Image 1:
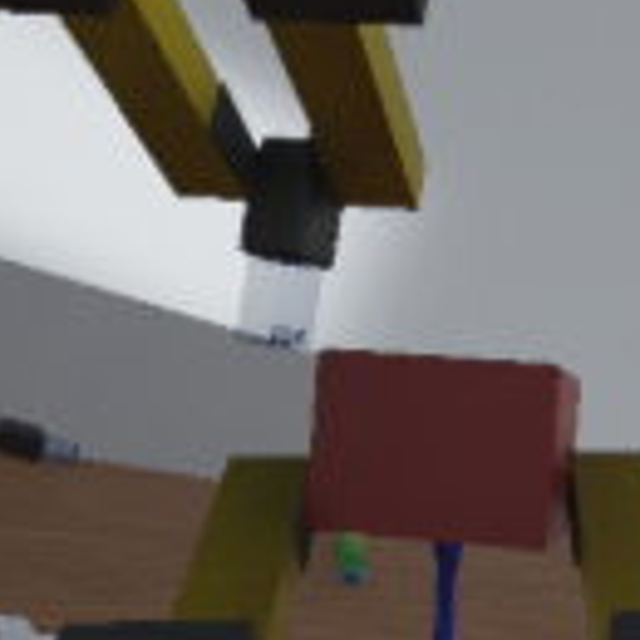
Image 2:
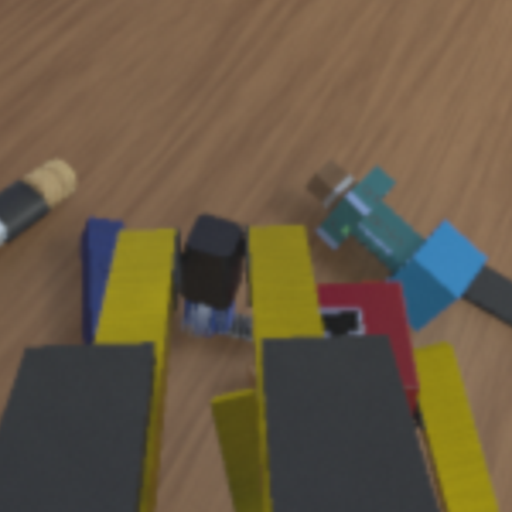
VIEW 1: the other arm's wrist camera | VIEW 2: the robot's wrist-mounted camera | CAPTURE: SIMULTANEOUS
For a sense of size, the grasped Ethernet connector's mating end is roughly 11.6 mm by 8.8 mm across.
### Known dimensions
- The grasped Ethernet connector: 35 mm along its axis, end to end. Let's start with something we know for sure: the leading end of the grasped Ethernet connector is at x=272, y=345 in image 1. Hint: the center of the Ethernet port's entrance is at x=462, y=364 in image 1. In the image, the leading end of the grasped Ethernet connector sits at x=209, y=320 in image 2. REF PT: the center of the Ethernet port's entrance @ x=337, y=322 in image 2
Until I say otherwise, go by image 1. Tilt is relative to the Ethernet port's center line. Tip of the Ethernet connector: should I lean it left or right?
Right.
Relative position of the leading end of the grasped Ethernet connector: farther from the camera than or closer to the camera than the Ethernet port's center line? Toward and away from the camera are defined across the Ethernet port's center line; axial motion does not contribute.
Farther
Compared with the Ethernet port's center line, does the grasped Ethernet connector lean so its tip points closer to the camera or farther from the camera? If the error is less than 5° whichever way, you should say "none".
none
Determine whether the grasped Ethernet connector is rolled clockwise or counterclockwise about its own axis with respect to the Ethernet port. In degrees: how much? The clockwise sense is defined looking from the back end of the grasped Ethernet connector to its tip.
Clockwise, 19.5°
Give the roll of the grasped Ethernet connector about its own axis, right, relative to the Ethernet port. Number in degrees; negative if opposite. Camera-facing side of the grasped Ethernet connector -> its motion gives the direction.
-19.5
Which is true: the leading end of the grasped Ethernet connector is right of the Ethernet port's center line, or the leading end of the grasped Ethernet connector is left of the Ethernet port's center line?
Left
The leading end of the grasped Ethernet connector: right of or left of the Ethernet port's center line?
Left
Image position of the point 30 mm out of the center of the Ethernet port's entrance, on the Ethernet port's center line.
x=476, y=188
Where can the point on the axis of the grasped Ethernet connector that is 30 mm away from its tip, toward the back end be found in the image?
x=298, y=176
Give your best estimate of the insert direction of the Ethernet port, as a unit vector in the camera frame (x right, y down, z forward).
[-0.08, 1.00, 0.02]
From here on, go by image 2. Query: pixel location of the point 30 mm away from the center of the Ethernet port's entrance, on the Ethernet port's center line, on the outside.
x=346, y=251
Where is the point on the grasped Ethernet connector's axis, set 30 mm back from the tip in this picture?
x=213, y=249
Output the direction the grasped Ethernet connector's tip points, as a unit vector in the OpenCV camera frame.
[-0.08, 0.62, 0.78]
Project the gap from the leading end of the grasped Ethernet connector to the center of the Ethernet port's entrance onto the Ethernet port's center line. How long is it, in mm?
1.1 mm
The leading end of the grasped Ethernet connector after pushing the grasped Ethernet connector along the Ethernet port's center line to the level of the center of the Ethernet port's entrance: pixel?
x=209, y=322
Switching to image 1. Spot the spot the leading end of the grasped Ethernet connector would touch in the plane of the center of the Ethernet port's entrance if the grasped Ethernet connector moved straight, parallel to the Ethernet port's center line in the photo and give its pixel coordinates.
x=272, y=352
